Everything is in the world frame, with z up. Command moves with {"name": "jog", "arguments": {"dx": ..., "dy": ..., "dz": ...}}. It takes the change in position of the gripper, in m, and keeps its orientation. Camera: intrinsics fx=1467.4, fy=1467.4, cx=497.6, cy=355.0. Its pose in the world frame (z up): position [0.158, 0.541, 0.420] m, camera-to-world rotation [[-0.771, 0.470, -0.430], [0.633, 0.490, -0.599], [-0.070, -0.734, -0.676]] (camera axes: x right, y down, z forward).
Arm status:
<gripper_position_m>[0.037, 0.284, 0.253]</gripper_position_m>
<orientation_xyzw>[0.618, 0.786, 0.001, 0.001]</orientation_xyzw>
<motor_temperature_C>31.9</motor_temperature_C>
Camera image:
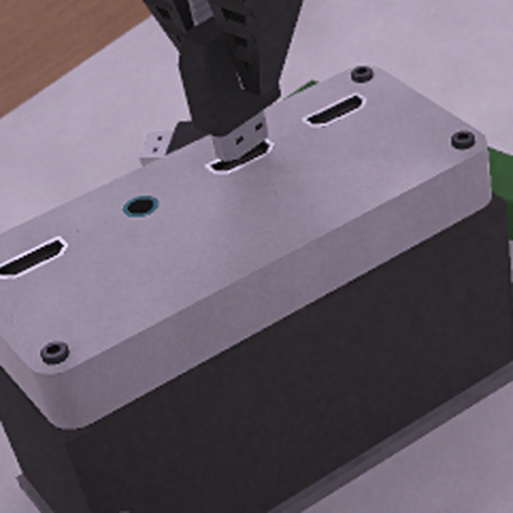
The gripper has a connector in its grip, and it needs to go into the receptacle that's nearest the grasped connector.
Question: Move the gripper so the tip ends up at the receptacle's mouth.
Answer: {"name": "jog", "arguments": {"dx": 0.001, "dy": -0.001, "dz": -0.003}}
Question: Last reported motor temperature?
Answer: 31.9 C
